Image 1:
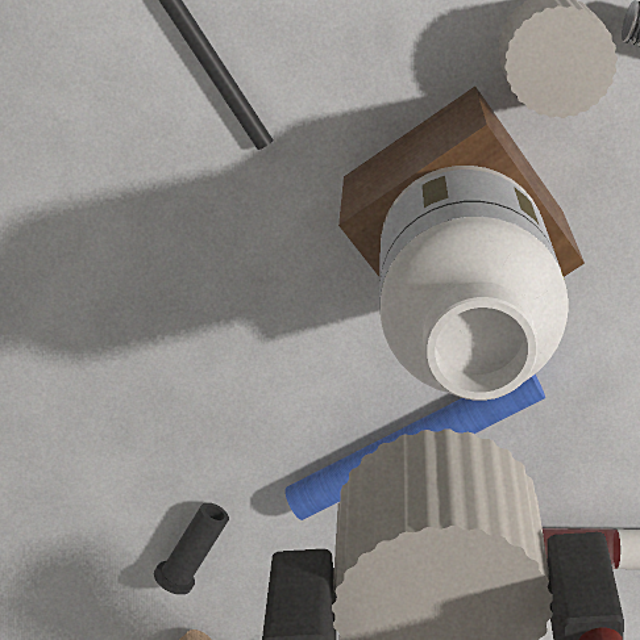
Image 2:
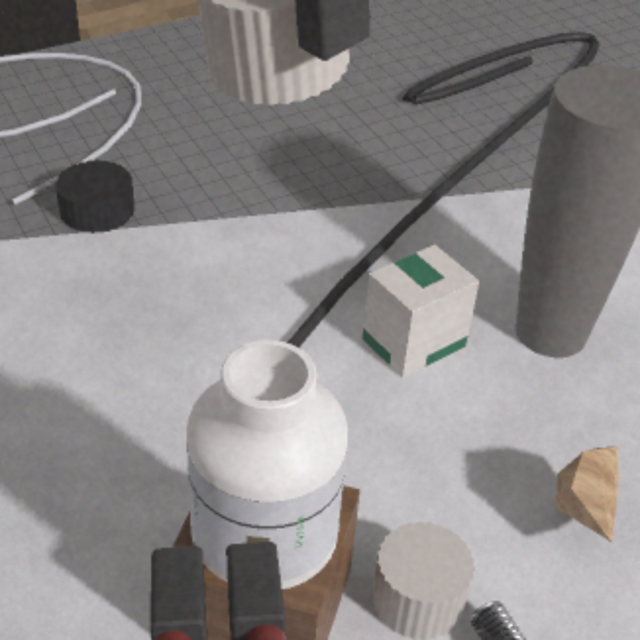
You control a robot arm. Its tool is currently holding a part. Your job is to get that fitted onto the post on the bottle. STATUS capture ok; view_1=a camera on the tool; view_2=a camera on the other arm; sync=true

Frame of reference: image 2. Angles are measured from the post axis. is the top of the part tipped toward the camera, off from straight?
yes
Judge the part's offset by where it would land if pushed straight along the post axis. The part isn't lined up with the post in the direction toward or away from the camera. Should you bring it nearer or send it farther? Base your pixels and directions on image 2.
Nearer
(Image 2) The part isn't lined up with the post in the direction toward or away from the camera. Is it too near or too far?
Too far
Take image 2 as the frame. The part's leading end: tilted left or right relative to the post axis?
Right
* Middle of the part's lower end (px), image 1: (438, 510)
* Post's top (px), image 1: (481, 350)
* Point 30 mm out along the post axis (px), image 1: (493, 417)
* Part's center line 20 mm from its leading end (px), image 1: (442, 605)
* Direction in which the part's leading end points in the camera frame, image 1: [-0.07, -0.50, 0.87]
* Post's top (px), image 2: (268, 372)
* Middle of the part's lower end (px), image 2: (278, 62)
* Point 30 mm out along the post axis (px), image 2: (271, 280)
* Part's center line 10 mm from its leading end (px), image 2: (274, 20)
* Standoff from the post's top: 77 mm
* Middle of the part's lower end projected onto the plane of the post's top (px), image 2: (270, 329)
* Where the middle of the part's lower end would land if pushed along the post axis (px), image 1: (423, 308)
